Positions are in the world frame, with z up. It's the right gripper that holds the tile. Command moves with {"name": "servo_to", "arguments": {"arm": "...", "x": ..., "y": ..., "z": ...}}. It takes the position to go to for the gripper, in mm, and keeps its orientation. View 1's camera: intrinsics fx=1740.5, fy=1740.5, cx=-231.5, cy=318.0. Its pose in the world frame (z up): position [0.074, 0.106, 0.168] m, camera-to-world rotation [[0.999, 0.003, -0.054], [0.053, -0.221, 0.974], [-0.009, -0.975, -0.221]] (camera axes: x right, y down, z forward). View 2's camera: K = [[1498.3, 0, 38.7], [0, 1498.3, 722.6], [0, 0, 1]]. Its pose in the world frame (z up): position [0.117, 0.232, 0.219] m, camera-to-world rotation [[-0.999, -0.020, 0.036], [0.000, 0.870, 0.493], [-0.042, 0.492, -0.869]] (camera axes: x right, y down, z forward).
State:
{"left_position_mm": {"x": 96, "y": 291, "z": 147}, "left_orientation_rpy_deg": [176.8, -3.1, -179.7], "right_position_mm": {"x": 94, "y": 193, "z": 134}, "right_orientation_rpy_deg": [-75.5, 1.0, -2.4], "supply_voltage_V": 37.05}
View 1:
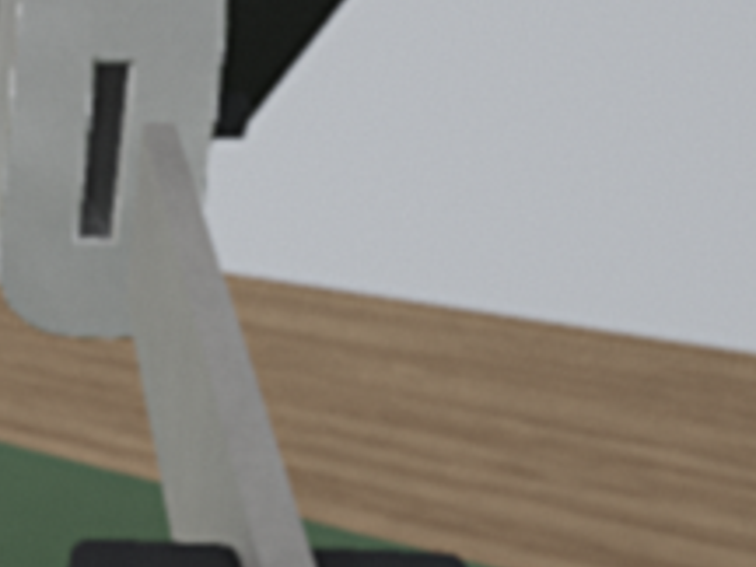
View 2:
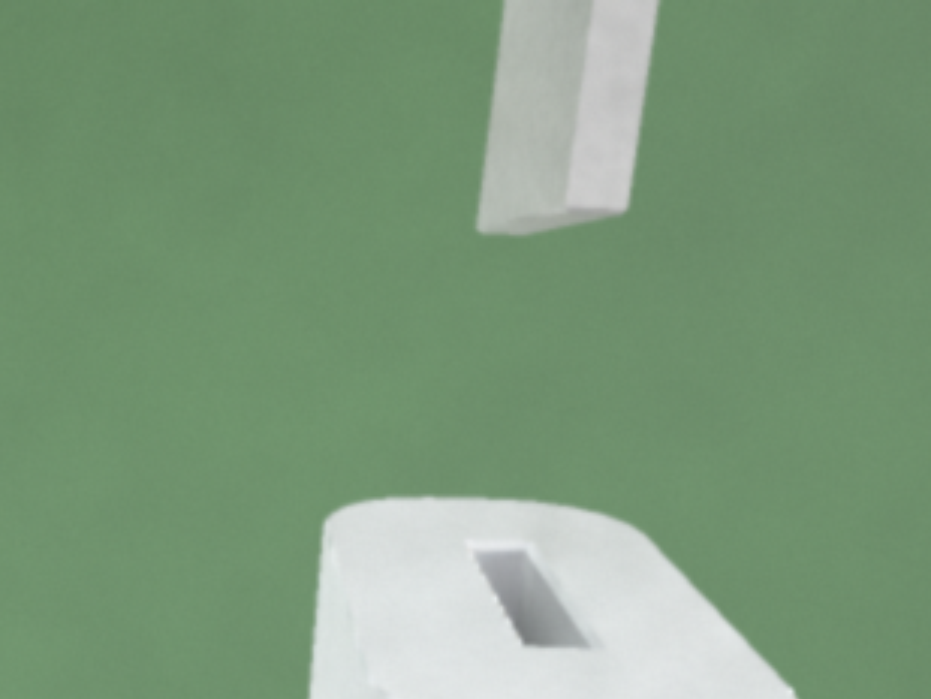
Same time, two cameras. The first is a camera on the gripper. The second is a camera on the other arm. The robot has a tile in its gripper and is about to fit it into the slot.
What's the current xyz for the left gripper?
{"x": 96, "y": 291, "z": 147}
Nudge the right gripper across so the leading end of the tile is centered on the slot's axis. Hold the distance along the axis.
{"name": "servo_to", "arguments": {"arm": "right", "x": 93, "y": 193, "z": 135}}
